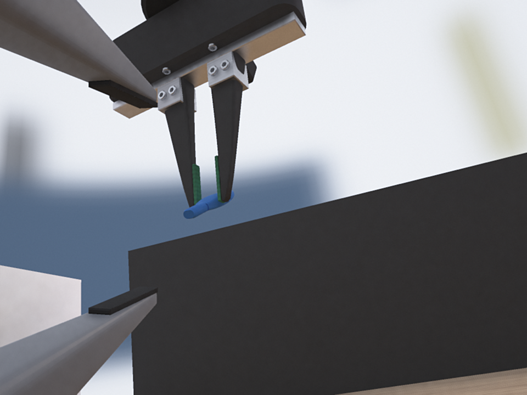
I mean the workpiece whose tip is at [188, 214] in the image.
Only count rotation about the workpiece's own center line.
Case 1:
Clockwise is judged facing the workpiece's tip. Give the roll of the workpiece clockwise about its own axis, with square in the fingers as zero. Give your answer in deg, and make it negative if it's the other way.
+6.8
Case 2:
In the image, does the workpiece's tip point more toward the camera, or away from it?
toward
